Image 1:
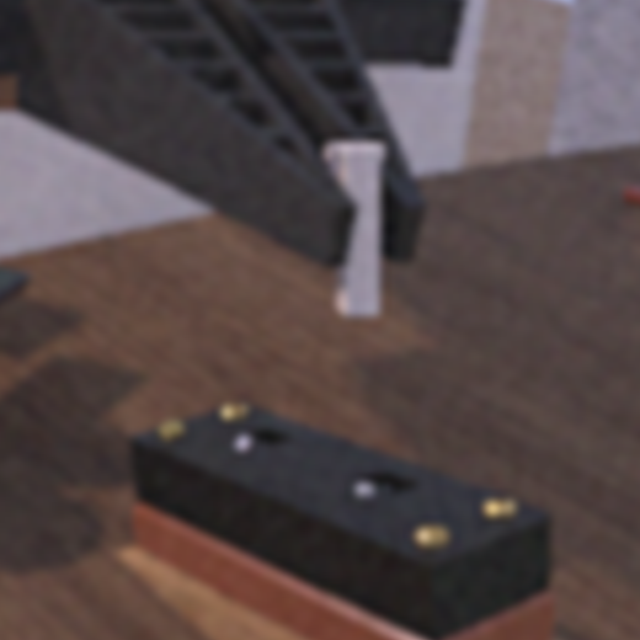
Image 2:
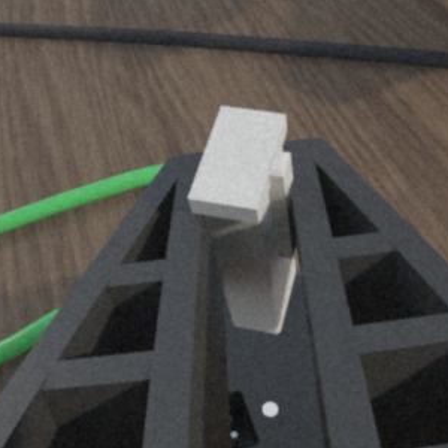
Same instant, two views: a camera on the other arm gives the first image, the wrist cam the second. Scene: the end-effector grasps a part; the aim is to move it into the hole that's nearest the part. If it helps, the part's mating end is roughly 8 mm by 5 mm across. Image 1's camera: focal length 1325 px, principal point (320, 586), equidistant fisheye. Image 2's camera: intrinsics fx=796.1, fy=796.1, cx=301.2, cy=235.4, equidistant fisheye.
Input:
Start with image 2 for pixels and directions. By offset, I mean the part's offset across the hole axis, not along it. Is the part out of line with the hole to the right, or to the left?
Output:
right
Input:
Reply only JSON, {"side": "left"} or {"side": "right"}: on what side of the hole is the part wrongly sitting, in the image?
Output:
{"side": "right"}
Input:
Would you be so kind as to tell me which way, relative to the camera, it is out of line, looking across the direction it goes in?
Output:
Away from the camera
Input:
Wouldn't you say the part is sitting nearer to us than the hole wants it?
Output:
No
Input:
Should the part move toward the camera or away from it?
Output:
toward
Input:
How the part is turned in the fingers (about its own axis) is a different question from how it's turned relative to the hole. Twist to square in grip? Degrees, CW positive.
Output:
-19°
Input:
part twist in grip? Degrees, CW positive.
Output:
+19°
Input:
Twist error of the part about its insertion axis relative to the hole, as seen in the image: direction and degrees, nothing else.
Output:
clockwise 32°
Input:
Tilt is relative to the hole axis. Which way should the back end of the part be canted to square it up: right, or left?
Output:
It should be canted right.
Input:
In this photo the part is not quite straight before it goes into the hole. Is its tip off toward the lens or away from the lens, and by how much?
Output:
Away from the lens, 3°
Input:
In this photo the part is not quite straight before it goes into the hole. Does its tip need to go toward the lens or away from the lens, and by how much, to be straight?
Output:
Toward the lens, 3°
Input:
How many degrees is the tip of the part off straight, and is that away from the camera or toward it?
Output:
3°, away from the camera
